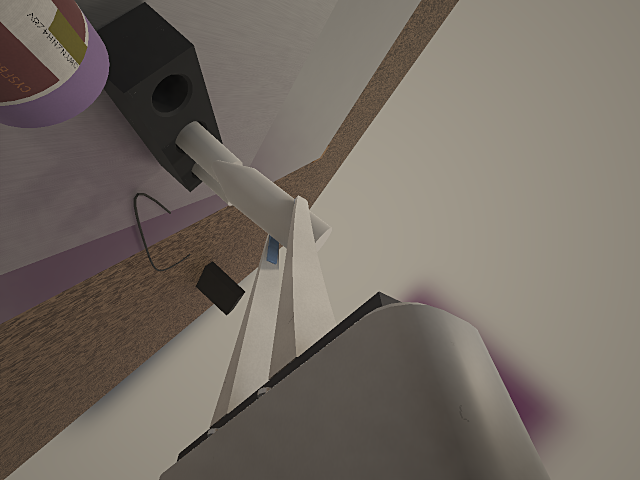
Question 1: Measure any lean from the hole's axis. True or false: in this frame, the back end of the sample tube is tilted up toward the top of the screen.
True

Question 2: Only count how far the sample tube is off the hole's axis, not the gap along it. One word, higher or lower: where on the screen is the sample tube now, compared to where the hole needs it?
lower

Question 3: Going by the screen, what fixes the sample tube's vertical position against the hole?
Bring it higher

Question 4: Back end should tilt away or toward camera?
away

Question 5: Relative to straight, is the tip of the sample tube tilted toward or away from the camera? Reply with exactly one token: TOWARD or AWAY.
AWAY

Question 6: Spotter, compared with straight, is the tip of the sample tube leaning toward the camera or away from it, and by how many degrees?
Away from the camera, 7.0°

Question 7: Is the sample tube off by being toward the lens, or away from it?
Toward the lens, 13 mm.
